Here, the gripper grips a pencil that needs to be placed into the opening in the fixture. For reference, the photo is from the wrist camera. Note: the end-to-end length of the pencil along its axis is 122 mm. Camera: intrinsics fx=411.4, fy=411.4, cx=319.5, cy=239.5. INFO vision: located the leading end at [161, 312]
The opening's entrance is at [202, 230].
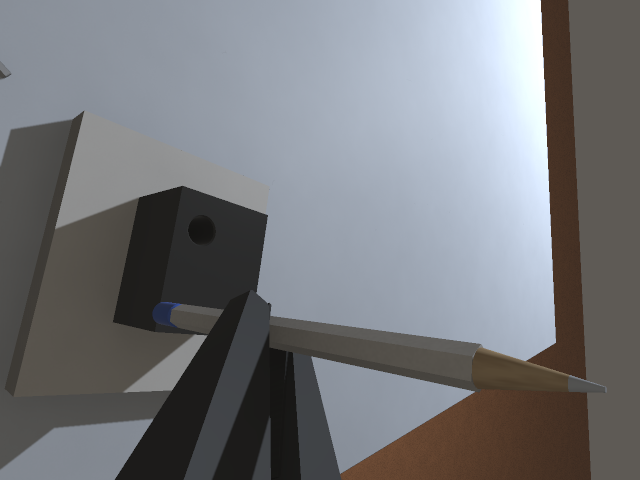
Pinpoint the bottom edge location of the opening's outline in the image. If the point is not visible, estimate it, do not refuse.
[201, 245]
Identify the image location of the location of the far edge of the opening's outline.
[214, 231]
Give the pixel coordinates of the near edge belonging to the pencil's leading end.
[154, 313]
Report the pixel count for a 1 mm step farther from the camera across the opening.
2.1
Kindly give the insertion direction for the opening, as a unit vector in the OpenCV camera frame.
[-0.73, 0.05, 0.68]
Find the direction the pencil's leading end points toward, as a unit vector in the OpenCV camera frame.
[-0.73, 0.04, 0.68]
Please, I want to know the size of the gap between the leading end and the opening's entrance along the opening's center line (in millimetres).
23.5 mm
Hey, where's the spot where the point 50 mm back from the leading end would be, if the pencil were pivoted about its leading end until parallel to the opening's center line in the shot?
[256, 327]
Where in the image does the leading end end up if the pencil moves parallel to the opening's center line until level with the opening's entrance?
[132, 307]
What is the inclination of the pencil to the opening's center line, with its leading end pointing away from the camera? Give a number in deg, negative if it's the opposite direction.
0
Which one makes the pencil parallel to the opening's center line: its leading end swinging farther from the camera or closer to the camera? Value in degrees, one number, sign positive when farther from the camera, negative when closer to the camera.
0
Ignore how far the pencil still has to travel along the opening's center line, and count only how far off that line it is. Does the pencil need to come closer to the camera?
No.
